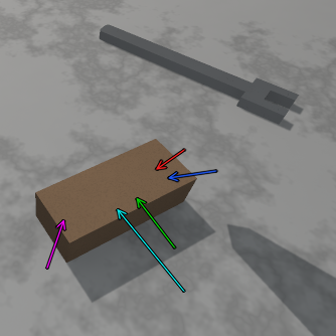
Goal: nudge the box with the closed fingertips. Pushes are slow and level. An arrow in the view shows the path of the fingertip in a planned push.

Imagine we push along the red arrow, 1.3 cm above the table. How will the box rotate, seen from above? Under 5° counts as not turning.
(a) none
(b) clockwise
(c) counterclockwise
a
